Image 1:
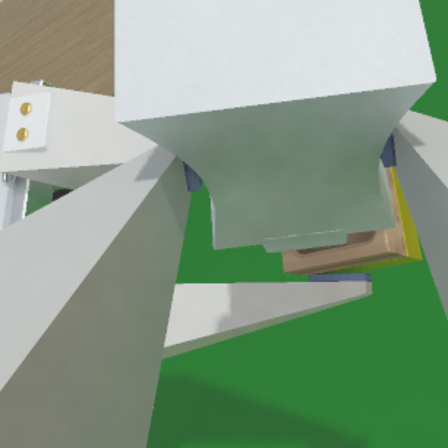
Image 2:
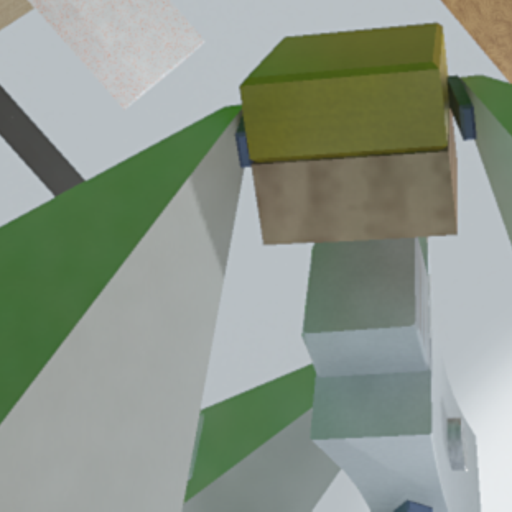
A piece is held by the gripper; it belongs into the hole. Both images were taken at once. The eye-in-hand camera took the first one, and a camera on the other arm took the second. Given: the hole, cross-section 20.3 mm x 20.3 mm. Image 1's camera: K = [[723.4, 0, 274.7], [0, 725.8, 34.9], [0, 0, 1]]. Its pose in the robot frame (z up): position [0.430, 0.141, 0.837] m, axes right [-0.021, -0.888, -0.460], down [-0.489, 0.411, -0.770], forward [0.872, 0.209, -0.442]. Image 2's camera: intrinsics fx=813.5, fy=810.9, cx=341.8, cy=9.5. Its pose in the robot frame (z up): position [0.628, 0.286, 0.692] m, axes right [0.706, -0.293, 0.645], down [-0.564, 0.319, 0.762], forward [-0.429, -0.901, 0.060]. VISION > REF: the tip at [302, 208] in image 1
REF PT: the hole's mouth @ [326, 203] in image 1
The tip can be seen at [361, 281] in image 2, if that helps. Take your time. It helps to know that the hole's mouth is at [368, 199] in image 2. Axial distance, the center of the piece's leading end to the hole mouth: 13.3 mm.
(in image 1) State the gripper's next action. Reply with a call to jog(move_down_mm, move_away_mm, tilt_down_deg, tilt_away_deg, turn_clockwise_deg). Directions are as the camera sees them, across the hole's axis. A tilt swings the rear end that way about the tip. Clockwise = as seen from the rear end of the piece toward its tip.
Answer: jog(-2.6, 1.0, 13, 21, 0)

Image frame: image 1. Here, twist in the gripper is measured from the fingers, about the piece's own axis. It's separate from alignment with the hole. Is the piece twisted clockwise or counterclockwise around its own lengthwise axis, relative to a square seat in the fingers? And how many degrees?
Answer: 0.0°
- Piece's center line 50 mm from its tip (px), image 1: [286, 129]
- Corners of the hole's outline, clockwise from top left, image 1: [284, 171], [358, 152], [373, 239], [294, 255]
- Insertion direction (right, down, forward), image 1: [0.48, 0.33, 0.81]
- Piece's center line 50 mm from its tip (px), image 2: [413, 445]
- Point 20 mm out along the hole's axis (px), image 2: [384, 318]
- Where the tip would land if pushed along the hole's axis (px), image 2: [350, 201]
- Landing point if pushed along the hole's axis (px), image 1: [327, 216]

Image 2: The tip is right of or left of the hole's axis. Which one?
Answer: Left

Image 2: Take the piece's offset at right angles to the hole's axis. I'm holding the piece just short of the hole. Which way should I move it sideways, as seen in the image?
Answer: Right.
